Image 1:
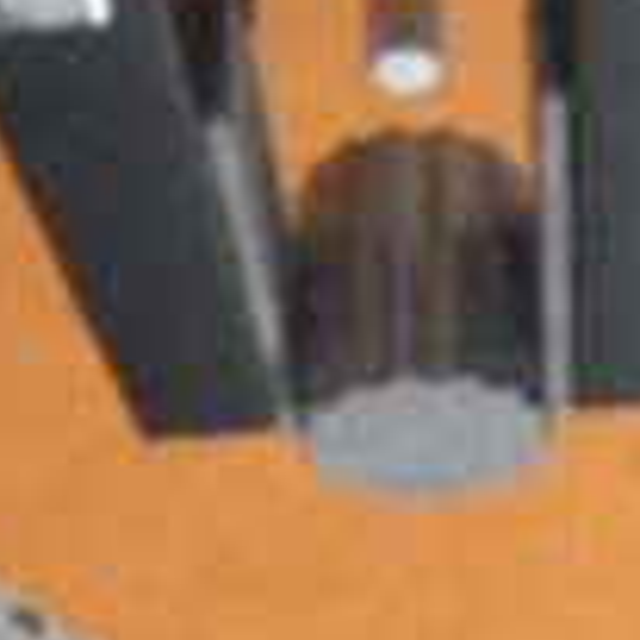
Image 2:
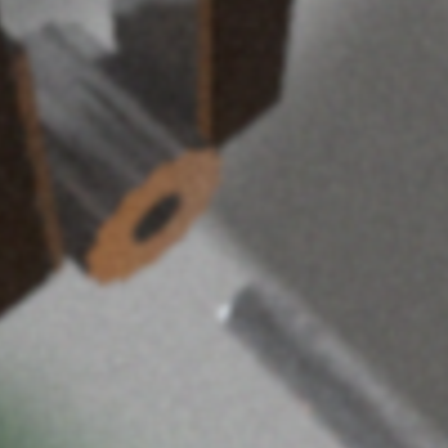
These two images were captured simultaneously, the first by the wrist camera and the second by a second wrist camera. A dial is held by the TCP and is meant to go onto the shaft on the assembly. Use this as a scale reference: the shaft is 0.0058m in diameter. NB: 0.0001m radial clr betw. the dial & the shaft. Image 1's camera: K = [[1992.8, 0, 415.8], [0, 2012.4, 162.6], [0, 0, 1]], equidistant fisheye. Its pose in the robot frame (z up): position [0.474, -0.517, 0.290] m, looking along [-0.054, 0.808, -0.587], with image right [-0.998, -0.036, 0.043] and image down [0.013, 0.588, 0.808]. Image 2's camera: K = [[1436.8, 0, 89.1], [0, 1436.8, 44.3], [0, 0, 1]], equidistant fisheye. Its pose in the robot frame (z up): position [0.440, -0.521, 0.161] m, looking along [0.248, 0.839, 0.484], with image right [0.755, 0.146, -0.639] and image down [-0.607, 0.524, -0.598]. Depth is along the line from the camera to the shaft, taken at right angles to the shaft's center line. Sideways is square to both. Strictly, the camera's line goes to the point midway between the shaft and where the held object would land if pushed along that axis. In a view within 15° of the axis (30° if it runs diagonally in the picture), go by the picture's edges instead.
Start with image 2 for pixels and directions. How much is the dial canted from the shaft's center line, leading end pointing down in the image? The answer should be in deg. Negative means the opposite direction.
0
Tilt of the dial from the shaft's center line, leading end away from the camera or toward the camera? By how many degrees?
0 degrees
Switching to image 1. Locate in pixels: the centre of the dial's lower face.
(411, 196)
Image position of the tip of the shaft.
(405, 71)
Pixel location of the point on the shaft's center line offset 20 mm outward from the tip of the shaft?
(417, 307)
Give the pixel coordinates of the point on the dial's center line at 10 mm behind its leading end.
(417, 320)
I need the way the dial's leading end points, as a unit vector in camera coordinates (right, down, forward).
[-0.04, -0.81, 0.59]
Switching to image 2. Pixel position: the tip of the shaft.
(240, 300)
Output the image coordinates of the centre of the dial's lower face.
(156, 218)
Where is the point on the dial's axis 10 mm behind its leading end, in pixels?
(85, 148)
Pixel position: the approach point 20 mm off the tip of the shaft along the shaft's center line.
(92, 155)
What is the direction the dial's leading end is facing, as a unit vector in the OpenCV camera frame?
[0.64, 0.60, -0.48]
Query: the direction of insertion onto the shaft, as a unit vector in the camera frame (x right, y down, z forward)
[0.64, 0.60, -0.48]
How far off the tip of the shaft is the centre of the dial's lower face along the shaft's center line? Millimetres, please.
11.1 mm
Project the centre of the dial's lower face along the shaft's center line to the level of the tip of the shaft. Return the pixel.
(240, 300)
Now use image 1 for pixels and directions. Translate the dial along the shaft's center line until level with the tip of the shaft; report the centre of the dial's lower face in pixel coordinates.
(405, 71)
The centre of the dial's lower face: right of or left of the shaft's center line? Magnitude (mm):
0.0 mm
